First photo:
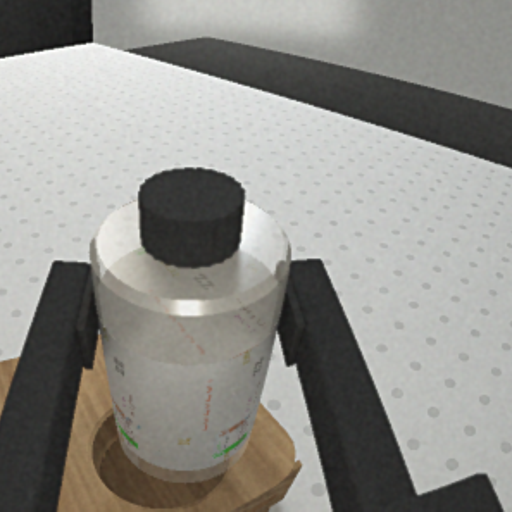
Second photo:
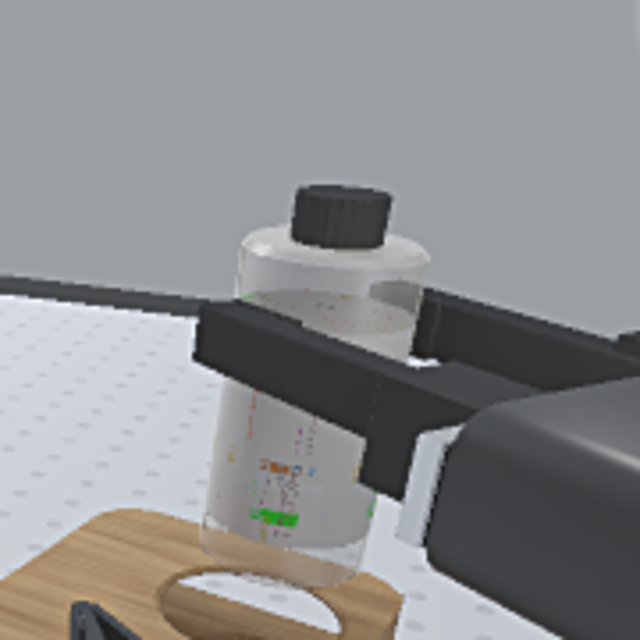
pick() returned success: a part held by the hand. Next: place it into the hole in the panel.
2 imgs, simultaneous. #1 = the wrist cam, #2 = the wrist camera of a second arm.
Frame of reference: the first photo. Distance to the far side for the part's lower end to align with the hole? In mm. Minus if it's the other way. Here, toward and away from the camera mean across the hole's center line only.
-0.3
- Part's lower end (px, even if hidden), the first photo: (184, 429)
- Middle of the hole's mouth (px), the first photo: (161, 448)
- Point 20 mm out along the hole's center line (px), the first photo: (160, 425)
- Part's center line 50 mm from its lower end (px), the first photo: (187, 348)
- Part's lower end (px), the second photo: (278, 554)
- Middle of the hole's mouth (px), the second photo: (249, 608)
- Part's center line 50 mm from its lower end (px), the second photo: (308, 393)
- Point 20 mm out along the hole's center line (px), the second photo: (259, 549)
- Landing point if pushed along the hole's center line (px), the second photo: (270, 602)
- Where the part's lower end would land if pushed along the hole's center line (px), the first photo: (183, 447)
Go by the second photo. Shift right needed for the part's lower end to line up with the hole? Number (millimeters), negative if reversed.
-5.8
